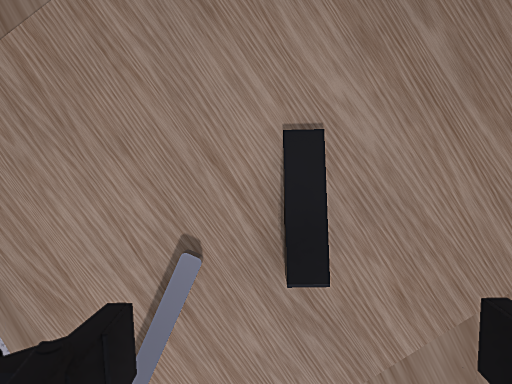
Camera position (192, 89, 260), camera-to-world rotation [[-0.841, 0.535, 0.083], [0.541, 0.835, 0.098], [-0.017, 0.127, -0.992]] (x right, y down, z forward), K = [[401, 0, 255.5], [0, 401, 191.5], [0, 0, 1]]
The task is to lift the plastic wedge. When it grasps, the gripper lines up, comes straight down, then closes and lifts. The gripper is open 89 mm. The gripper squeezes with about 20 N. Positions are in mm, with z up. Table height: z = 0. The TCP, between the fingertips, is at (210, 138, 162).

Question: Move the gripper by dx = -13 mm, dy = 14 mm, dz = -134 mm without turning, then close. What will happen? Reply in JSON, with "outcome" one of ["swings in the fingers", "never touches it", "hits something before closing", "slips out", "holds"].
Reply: {"outcome": "never touches it"}

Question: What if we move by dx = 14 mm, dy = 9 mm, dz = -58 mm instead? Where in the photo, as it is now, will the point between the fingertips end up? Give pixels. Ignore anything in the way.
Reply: (273, 302)

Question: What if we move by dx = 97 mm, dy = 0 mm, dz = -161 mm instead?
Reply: (158, 293)

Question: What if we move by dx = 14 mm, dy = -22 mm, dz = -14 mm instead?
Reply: (217, 278)
